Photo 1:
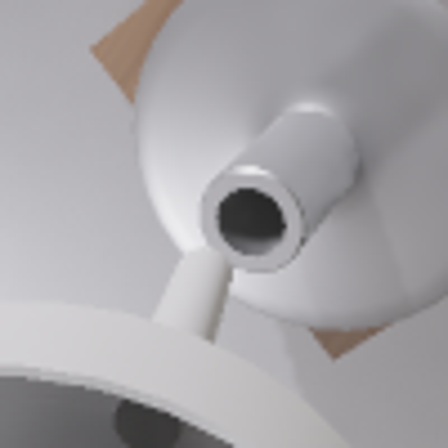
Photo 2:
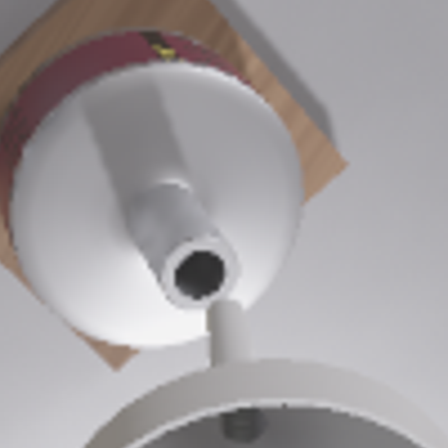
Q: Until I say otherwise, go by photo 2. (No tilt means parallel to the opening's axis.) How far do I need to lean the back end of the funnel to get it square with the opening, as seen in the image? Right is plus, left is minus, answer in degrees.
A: 11.2°
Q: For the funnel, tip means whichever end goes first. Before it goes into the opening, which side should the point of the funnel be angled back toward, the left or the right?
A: It should be angled back toward the left.
